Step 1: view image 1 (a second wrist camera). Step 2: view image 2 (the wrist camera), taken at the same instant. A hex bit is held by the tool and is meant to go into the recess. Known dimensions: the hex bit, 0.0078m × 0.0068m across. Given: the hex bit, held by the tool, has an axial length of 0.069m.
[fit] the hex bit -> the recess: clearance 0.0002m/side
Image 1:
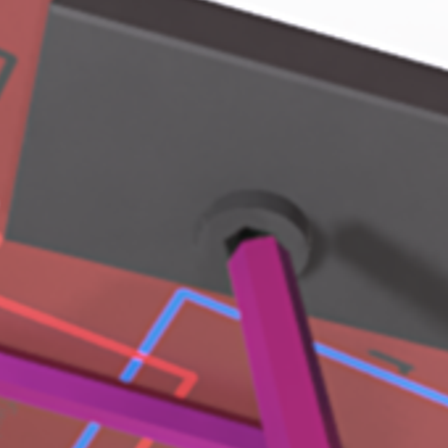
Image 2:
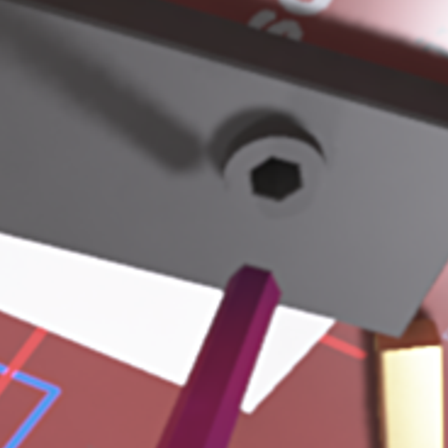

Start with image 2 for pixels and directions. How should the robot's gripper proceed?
Swing the hex bit's tail end 18 degrees right and 9 degrees away from the camera, pivoting on its tip. Roll it 16 degrees clockwise, as seen from its tail end. Shift the hex bit 4.7 mm right and 9.2 mm towards the camera. Then guide it straight in.
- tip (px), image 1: (258, 254)
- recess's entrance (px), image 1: (253, 249)
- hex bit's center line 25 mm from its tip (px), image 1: (300, 427)
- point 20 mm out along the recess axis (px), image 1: (226, 365)
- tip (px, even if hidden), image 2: (256, 284)
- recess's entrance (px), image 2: (275, 179)
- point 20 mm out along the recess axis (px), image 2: (290, 280)
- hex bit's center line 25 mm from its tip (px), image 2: (205, 412)
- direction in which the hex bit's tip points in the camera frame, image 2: [0.33, -0.35, 0.88]
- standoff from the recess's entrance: 11.0 mm
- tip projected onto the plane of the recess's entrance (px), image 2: (250, 230)
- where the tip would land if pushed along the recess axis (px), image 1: (271, 195)
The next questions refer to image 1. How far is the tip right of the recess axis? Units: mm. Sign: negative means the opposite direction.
0.8
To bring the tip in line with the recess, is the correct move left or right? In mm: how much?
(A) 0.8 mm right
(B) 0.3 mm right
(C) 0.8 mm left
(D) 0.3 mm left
C
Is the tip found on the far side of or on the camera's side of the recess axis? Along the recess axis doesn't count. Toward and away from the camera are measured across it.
camera's side
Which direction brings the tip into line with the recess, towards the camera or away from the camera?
away
